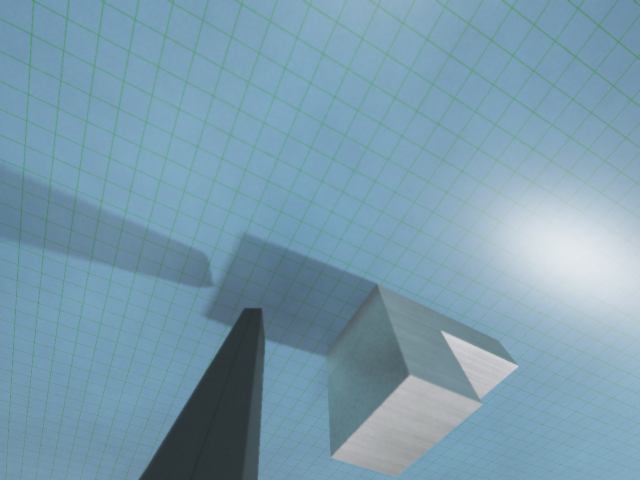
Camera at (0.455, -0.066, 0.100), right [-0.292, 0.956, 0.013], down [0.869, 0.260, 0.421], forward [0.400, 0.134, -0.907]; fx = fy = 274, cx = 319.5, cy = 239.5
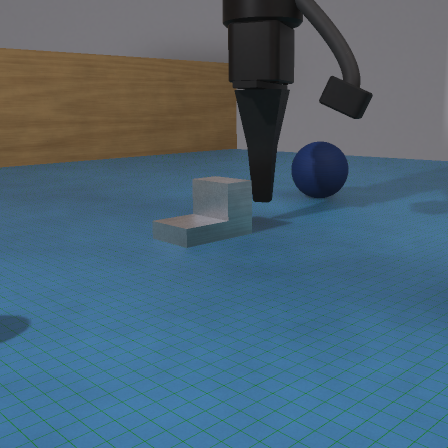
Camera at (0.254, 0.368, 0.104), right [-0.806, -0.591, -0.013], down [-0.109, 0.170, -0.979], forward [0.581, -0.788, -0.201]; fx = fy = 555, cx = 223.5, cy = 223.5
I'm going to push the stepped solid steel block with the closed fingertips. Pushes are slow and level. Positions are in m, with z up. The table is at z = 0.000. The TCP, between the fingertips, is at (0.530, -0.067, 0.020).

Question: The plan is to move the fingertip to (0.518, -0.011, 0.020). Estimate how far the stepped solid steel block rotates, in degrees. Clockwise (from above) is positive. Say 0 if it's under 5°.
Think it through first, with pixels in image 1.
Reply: The push goes from (256, 323) to (404, 331).
In image 1, it goes mostly right.
The center of mass is at (406, 370). Projected to the push's height, it's at (407, 374).
The push's line passes above the center of mass.
Pushing right, above the center of mass, turns it clockwise.
Answer: 20
